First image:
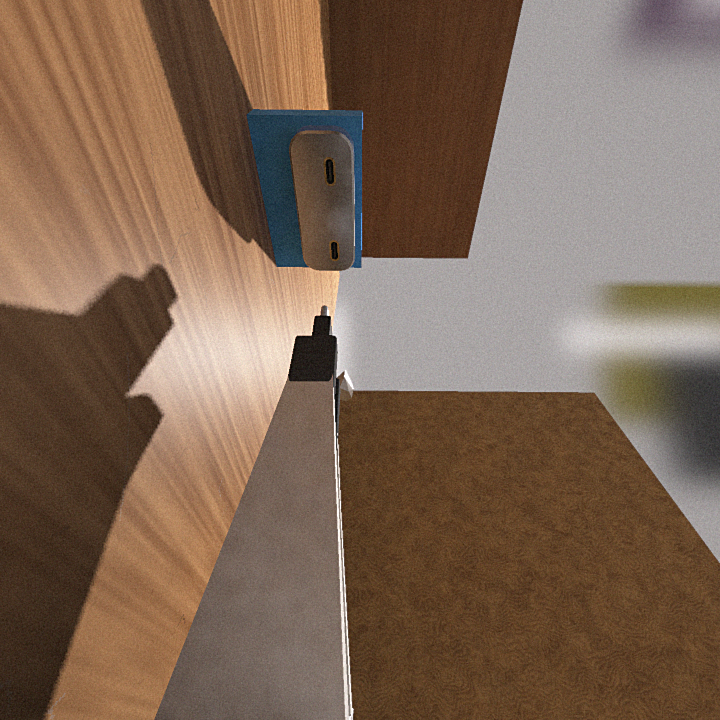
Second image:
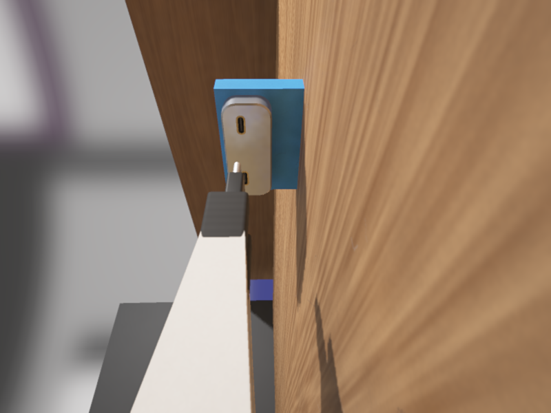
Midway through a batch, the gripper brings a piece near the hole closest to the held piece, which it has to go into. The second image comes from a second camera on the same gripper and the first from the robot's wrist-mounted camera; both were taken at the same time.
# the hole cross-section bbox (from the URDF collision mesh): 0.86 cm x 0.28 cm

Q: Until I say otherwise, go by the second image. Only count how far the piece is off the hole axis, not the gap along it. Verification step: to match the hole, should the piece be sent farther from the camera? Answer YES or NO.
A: YES
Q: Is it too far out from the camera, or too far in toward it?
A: Too far in toward the camera, 4 mm.
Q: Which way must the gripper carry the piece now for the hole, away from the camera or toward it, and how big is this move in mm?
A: Away from the camera, 4 mm.
